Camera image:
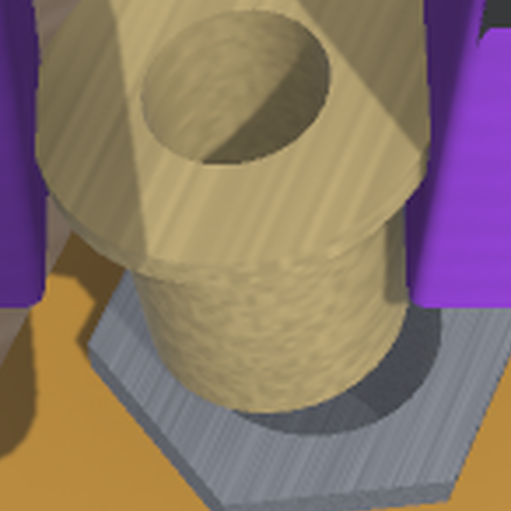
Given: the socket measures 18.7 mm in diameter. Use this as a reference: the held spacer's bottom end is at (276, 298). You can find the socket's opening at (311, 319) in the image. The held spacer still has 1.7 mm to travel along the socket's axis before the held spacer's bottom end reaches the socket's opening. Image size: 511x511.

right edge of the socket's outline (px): (441, 330)
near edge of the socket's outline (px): (301, 435)
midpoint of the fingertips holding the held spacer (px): (225, 214)
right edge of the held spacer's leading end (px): (408, 296)
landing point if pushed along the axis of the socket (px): (275, 313)
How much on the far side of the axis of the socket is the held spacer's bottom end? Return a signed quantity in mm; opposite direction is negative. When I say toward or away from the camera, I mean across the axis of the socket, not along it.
0.3
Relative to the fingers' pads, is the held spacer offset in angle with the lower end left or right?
right
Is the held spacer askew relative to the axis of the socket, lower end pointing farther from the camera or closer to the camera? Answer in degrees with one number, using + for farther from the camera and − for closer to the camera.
-1
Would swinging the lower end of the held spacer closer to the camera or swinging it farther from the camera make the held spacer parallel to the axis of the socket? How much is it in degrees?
1° farther
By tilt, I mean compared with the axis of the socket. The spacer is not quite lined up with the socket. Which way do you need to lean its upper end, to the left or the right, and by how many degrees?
To the right, 10°
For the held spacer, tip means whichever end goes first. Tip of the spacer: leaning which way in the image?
Right
